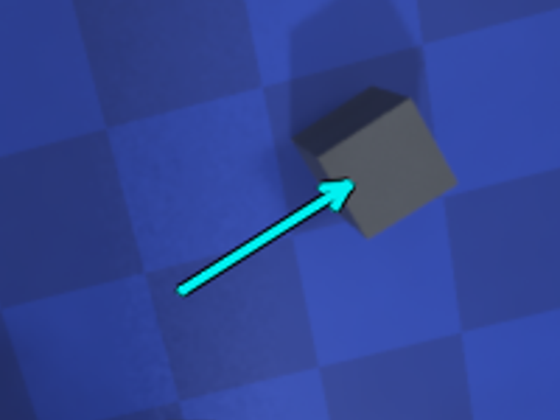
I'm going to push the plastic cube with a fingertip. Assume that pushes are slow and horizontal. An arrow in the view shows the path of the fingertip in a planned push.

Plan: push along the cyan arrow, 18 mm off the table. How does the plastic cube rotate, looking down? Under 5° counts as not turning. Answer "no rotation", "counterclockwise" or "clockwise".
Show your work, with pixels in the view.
The push goes from (181, 290) to (347, 185).
In the view, it goes mostly right.
The center of mass is at (369, 159). Projected to the push's height, it's at (380, 166).
The push's line passes through the center of mass.
Pushing right, through the center of mass, slides it with almost no turn.
Answer: no rotation
